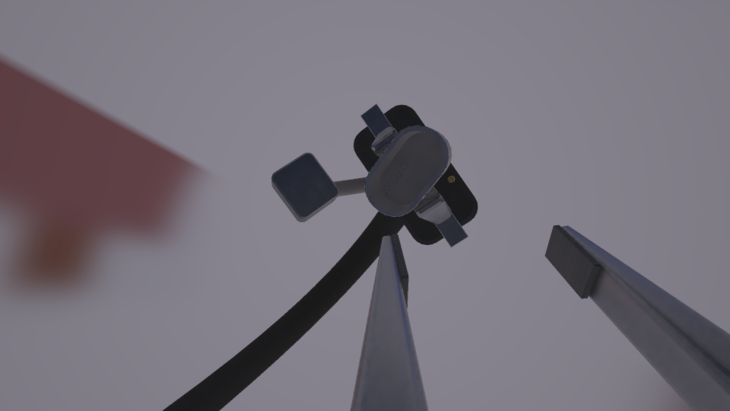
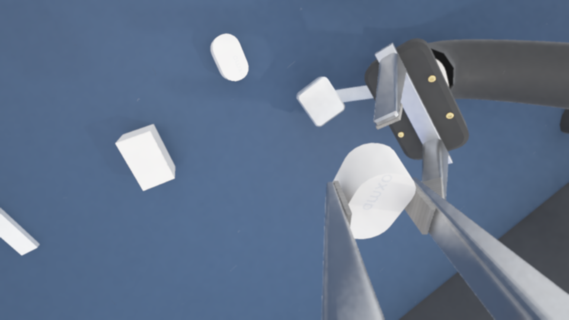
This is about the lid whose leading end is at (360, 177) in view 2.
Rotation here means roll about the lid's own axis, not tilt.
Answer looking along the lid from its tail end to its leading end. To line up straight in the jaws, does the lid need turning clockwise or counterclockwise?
counterclockwise
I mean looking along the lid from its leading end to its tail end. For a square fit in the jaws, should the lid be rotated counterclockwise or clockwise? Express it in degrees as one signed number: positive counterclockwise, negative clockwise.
-17
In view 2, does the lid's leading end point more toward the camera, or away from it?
away
